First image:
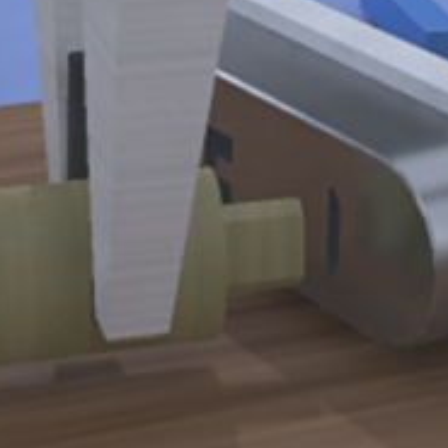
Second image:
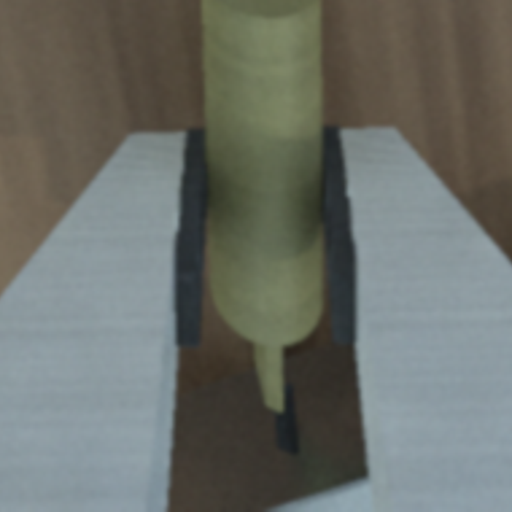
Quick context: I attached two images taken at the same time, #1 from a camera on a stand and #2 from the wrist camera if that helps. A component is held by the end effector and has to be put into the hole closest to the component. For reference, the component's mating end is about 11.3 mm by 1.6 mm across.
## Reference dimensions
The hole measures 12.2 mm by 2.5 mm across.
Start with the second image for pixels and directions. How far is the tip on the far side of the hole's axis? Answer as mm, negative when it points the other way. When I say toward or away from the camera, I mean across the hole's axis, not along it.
0.0
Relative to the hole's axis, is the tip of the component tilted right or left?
Left
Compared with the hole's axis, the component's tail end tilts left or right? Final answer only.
Right
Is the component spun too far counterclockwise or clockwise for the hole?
Counterclockwise
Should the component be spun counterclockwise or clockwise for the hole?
Clockwise
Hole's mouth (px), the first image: (333, 233)
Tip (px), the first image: (301, 243)
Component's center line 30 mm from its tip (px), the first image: (70, 268)
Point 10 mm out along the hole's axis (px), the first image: (270, 250)
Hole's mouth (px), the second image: (285, 419)
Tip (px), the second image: (267, 382)
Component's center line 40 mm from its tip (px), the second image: (261, 41)
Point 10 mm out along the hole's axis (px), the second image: (256, 346)
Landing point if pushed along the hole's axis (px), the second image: (283, 421)
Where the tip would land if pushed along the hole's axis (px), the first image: (335, 233)
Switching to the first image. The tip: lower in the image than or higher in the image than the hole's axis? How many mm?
Lower, 0.1 mm
